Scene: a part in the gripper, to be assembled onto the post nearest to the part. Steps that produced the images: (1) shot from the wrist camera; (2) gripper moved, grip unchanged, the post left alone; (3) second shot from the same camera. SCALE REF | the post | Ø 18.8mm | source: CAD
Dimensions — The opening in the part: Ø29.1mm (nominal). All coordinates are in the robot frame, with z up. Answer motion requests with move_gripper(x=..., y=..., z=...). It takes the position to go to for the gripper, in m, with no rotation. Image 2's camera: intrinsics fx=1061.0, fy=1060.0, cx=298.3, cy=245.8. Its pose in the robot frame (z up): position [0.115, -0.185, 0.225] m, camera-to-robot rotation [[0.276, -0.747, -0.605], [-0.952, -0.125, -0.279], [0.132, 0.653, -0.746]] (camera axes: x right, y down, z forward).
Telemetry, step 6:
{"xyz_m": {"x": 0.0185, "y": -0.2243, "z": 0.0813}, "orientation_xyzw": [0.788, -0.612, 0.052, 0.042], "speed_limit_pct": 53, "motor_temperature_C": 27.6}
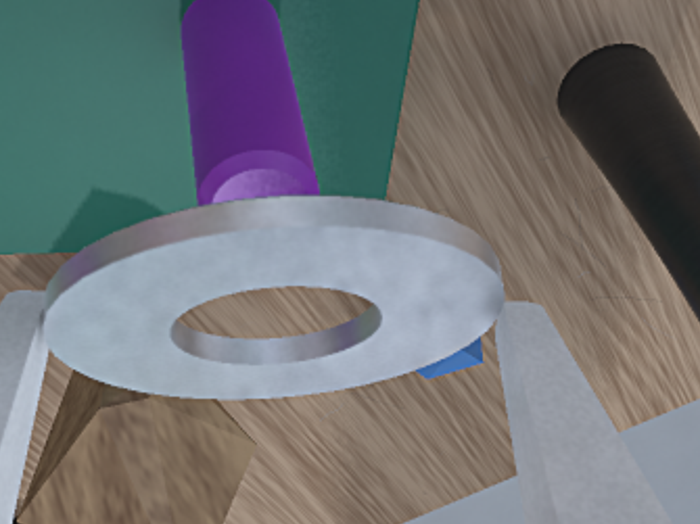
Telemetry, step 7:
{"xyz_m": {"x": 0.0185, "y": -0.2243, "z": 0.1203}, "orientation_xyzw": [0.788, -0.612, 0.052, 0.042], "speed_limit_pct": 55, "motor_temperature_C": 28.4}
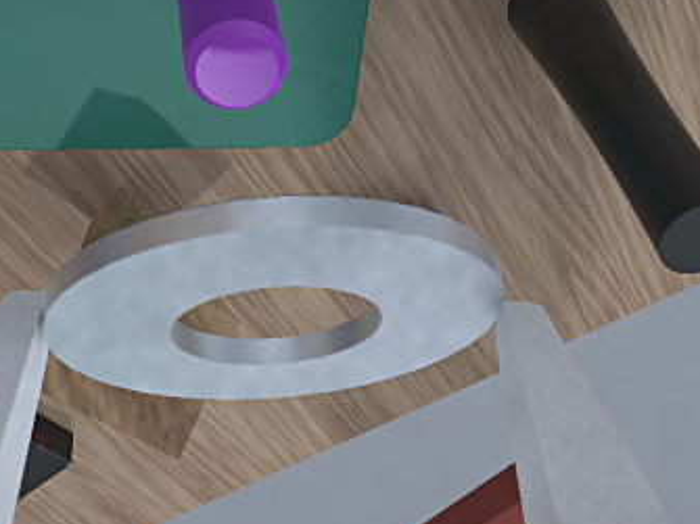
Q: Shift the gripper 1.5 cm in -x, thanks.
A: move_gripper(x=0.0035, y=-0.2243, z=0.1203)
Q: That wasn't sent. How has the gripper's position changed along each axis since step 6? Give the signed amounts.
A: {"x": 0.0000, "y": 0.0000, "z": 0.0390}
